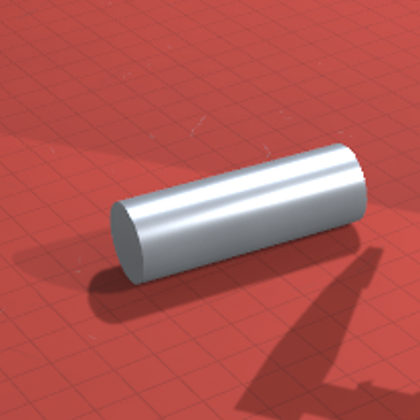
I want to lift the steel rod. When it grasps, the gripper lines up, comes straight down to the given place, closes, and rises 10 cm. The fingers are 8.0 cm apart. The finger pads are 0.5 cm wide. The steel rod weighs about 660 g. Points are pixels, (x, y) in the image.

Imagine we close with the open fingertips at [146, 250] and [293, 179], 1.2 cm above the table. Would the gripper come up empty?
Yes
